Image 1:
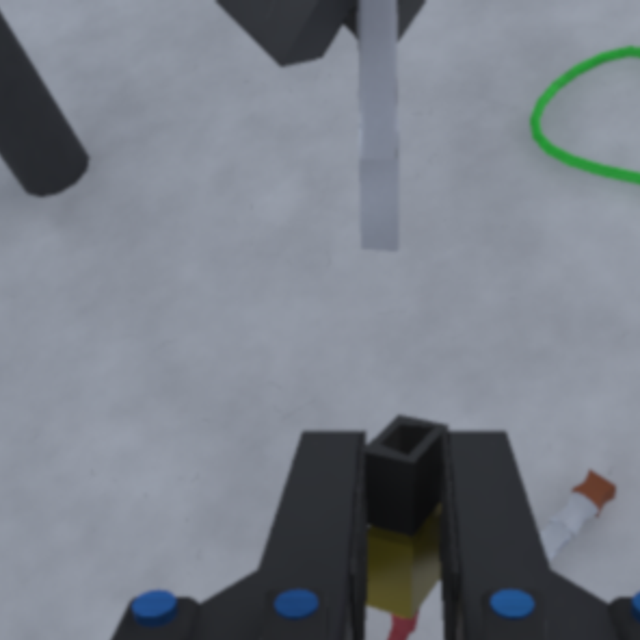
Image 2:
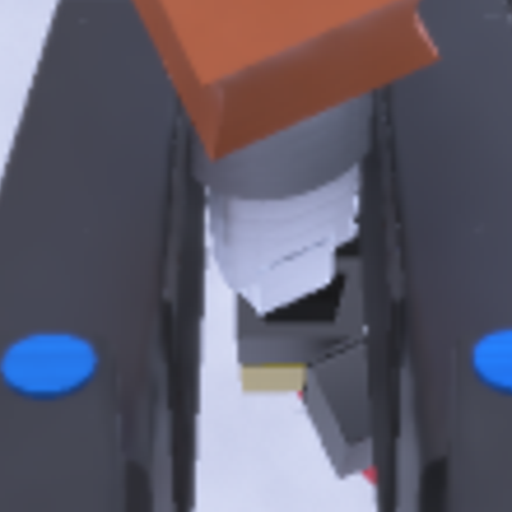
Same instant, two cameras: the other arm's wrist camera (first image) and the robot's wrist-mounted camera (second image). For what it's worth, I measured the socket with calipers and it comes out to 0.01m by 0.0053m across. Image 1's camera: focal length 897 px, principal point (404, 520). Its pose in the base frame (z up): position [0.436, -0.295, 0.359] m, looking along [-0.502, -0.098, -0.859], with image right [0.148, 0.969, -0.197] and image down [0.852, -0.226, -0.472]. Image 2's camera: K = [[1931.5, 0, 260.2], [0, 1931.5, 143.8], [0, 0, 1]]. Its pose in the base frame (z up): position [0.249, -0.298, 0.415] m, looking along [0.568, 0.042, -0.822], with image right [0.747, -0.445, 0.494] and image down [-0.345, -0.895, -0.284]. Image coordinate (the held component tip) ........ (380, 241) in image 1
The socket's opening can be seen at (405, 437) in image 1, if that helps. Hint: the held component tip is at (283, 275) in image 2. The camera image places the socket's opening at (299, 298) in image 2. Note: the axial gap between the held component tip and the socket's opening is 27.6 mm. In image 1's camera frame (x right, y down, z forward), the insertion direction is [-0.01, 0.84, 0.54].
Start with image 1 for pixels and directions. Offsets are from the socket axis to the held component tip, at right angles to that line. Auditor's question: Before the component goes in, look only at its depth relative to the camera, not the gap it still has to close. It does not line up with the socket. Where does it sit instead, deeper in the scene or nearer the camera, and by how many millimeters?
Deeper in the scene, 3 mm

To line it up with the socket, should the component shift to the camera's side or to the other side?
the camera's side

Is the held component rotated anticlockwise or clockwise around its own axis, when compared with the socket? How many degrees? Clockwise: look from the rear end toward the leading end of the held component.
25 degrees anticlockwise

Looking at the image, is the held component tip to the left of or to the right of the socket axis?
Left

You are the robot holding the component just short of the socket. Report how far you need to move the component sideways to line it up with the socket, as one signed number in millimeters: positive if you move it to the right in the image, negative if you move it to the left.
+4 mm
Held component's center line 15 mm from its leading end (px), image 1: (378, 120)
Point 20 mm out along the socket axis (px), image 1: (406, 305)
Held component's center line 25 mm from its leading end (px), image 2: (283, 191)
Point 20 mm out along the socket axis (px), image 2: (300, 246)
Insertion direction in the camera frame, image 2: [0.01, 0.32, 0.95]
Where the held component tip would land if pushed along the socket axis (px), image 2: (284, 343)
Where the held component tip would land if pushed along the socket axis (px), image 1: (381, 426)

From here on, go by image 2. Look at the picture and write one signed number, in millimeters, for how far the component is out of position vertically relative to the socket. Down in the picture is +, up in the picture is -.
+5 mm

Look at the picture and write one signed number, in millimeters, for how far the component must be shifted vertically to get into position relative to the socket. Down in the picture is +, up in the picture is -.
-5 mm

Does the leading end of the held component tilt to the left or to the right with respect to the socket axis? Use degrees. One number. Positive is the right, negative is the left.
0
